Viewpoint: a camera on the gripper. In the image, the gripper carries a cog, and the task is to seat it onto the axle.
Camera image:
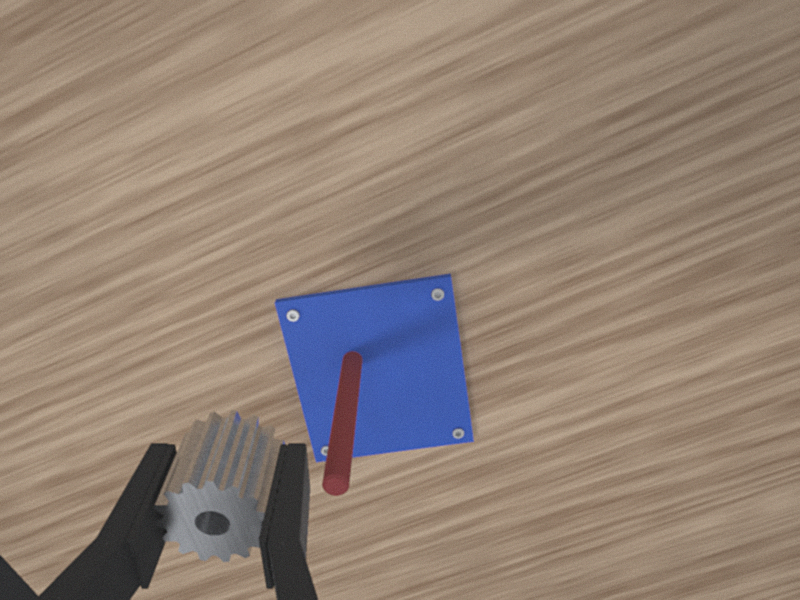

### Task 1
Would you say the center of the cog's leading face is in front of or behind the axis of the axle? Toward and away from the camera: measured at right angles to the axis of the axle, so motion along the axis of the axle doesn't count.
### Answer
in front
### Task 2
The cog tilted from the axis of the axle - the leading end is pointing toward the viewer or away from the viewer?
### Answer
toward
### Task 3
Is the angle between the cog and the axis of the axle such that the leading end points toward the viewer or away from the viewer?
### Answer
toward
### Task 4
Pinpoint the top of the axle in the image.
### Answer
(335,487)
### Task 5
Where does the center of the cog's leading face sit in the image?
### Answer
(235,450)
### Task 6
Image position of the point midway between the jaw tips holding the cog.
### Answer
(232,466)
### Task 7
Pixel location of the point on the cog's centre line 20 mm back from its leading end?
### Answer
(215,514)
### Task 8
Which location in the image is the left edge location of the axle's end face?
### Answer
(324,484)
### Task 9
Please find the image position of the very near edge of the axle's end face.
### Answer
(337,478)
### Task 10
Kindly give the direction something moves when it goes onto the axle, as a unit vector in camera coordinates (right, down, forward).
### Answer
[0.00, -0.41, 0.91]
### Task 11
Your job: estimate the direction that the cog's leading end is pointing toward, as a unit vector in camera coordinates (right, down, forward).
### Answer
[0.00, -0.50, 0.86]
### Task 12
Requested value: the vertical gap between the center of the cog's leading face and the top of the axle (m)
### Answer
0.0081 m
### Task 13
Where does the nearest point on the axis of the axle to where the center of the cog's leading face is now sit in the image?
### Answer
(332,508)
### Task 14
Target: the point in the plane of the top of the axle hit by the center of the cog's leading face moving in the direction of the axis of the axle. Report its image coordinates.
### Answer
(242,430)
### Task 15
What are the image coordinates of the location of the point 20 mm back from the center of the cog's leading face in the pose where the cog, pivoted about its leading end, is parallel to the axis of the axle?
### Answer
(213,507)
